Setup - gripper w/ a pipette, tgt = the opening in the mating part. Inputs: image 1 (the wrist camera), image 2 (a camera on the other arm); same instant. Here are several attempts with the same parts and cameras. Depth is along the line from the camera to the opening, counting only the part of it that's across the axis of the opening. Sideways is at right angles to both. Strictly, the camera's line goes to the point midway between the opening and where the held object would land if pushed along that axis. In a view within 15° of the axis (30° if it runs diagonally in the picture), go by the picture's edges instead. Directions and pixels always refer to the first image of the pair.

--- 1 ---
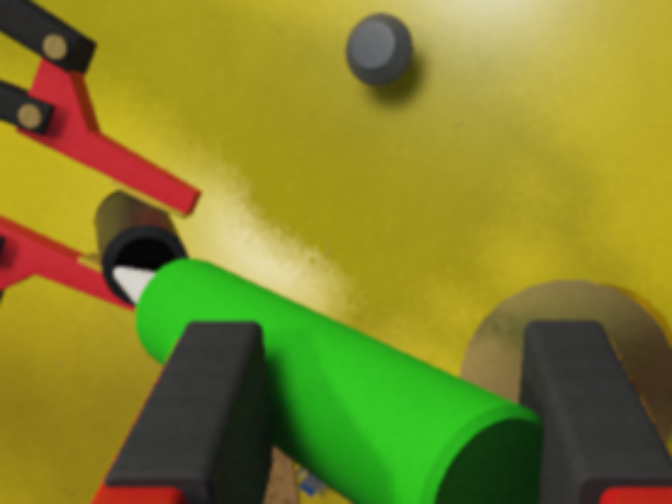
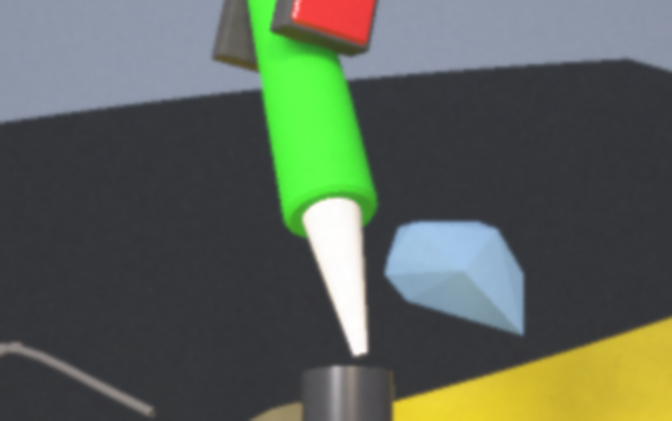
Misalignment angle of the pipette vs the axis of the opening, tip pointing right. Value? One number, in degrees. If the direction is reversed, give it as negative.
-17
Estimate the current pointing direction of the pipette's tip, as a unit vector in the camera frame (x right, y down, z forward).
[-0.60, -0.31, 0.74]
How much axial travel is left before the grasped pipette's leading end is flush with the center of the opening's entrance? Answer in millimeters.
3 mm

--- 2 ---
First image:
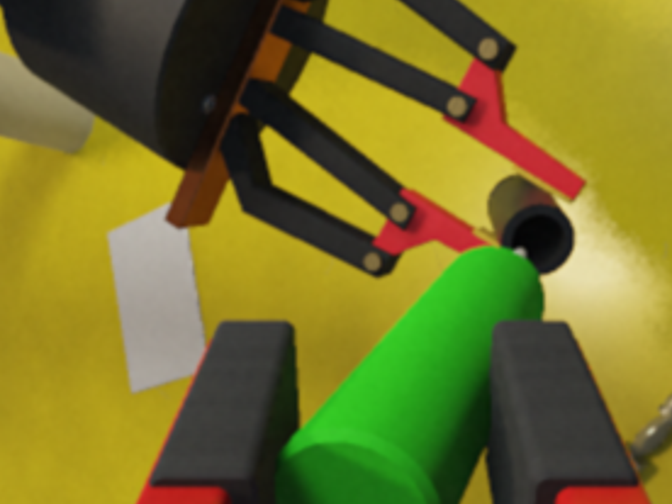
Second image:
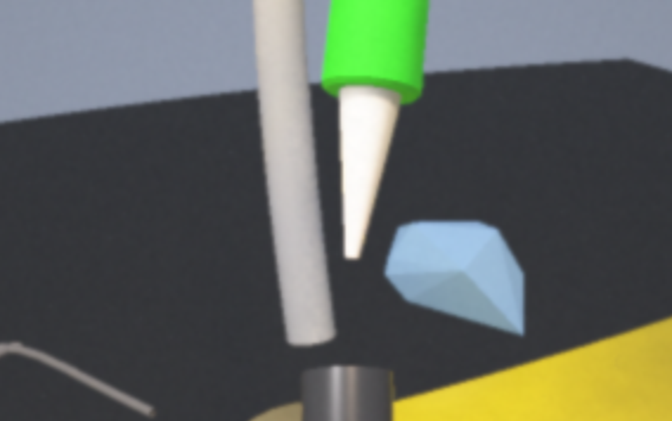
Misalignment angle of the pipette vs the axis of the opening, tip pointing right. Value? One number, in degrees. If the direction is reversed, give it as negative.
14
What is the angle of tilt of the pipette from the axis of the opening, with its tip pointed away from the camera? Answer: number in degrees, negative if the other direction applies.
10
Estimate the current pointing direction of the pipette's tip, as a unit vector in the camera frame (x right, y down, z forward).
[0.29, -0.38, 0.88]
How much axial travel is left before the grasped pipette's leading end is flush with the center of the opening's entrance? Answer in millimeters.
21 mm

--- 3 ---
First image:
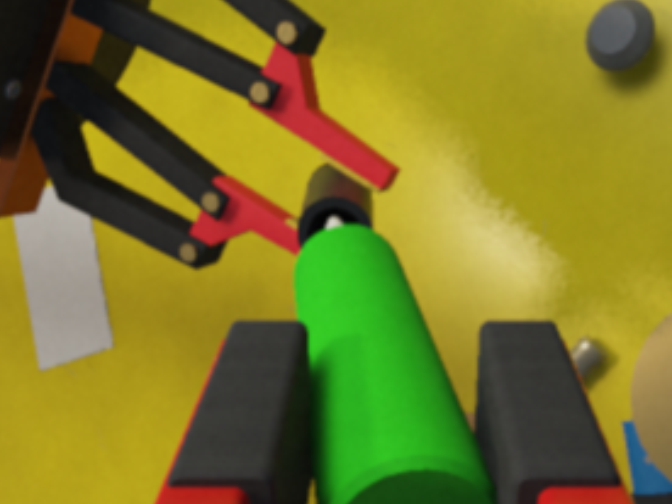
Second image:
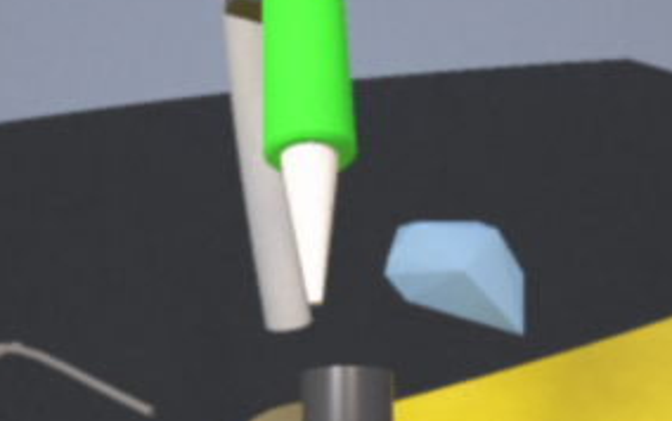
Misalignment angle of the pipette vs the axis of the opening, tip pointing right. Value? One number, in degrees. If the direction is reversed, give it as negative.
-6
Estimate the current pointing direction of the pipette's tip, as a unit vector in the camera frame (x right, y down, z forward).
[-0.14, -0.47, 0.87]
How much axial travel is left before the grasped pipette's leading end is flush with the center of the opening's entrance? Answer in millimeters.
13 mm

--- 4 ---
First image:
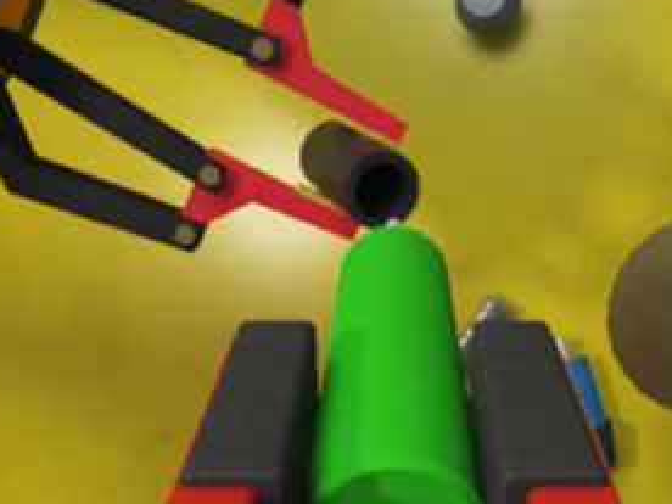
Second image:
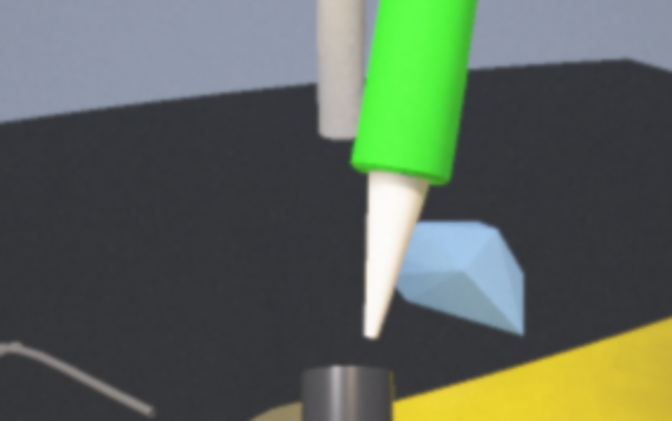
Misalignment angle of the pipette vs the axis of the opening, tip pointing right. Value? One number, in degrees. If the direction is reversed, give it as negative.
21
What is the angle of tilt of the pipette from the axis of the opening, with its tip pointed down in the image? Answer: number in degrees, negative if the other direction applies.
0
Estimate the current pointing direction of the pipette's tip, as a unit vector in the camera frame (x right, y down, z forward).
[0.00, -0.46, 0.89]
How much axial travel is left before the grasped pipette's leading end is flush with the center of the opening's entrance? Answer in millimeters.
8 mm

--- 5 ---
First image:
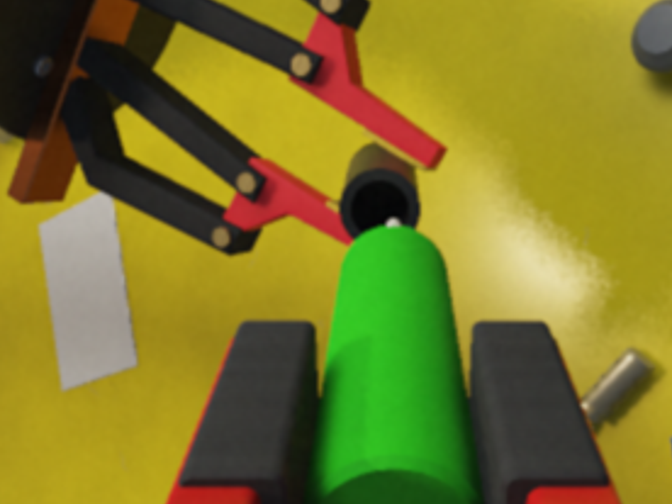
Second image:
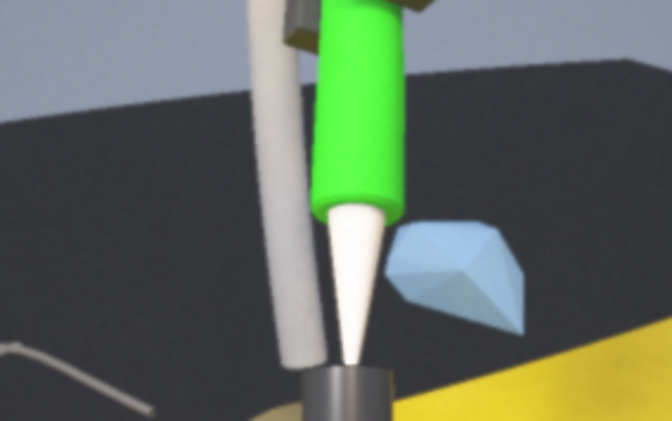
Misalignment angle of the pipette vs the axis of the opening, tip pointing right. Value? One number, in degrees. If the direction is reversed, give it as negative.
0
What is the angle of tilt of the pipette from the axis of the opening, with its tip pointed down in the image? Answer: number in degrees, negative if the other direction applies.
-3
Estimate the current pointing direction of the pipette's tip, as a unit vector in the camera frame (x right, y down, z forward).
[0.00, -0.46, 0.89]
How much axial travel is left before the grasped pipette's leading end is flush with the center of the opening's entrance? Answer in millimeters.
2 mm
